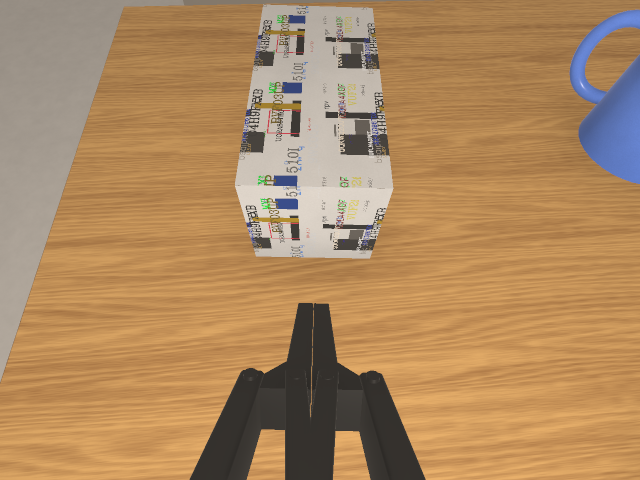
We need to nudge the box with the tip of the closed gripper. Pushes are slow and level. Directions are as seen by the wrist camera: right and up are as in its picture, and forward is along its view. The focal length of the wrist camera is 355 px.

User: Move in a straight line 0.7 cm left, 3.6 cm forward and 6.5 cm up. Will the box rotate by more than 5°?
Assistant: No

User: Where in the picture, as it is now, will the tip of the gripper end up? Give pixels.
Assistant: (302, 194)
